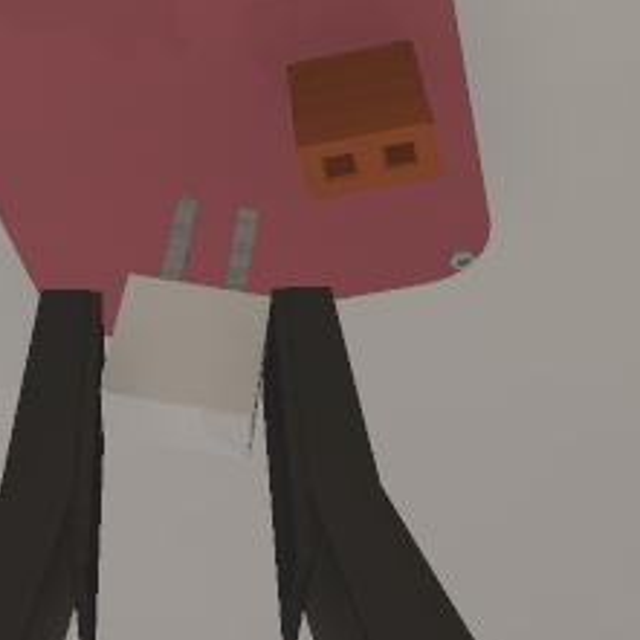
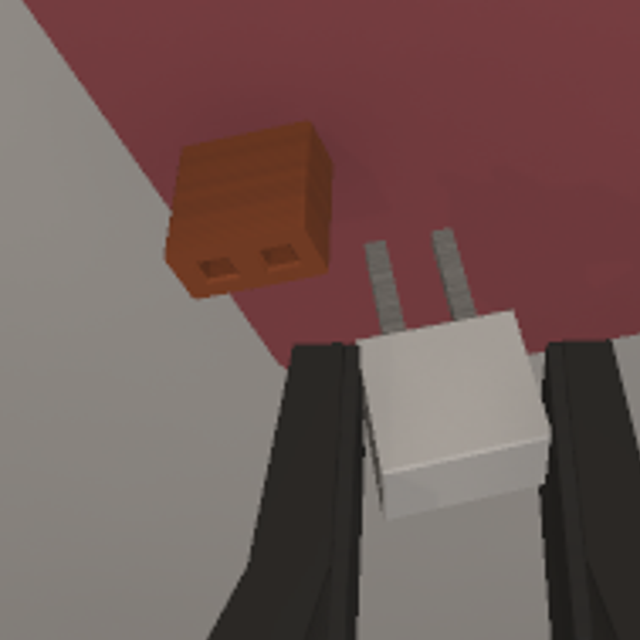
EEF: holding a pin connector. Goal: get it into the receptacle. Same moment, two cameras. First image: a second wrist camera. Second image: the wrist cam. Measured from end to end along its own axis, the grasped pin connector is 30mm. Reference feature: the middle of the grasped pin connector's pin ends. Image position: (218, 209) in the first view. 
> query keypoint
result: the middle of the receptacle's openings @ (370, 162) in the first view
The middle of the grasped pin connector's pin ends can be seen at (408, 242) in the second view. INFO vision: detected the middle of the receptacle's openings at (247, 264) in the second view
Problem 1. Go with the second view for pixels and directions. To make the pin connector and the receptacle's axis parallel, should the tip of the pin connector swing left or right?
Right

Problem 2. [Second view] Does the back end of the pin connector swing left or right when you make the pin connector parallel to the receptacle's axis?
Left

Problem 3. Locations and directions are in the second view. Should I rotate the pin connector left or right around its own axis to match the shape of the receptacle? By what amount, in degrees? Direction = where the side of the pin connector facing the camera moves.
15.9 degrees left

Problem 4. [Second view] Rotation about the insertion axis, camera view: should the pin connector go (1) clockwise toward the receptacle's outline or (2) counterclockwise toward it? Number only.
2

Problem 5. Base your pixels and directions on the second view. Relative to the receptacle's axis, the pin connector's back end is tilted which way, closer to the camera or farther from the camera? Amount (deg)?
4.7 degrees closer

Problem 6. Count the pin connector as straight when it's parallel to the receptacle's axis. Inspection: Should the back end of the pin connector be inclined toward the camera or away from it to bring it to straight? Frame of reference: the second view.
The back end should be inclined 4.7° away from the camera.

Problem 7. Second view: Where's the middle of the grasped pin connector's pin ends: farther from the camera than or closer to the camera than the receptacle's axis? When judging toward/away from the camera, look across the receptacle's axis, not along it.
Closer

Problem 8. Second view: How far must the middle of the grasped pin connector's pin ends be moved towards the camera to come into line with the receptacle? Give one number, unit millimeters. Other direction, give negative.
-8.2
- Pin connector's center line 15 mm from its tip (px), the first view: (198, 308)
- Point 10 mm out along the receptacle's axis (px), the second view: (239, 339)
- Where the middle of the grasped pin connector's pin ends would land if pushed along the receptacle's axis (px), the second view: (408, 227)
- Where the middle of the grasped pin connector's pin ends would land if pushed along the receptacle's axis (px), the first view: (218, 197)

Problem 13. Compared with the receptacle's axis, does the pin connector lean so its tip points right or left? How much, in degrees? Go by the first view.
10.8 degrees right

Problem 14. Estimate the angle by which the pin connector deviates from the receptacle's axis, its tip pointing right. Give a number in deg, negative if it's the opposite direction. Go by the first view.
+10.8
